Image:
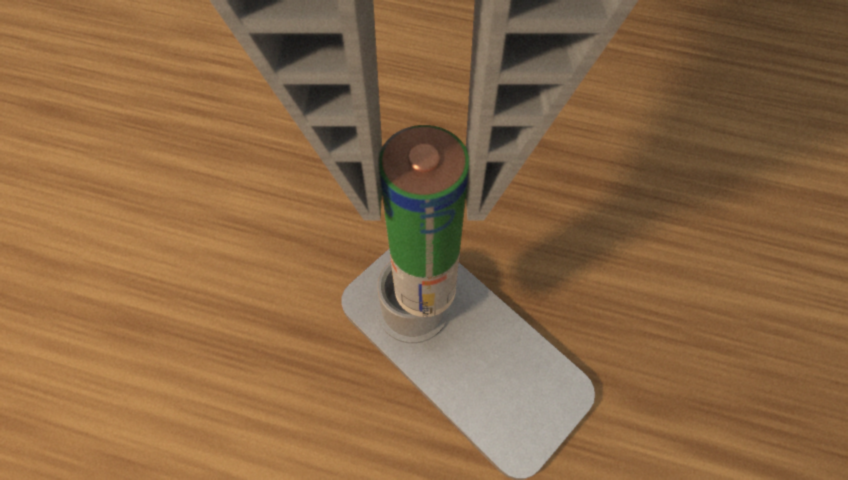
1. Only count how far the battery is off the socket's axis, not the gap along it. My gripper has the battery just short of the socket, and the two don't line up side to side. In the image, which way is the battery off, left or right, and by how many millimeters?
Right, 4 mm
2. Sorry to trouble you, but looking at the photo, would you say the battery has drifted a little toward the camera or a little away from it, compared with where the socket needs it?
toward
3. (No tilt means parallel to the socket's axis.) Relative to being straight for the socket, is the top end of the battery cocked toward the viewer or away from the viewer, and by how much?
Away from the viewer, 2°
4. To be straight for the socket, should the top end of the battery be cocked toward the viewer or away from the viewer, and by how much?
Toward the viewer, 2°
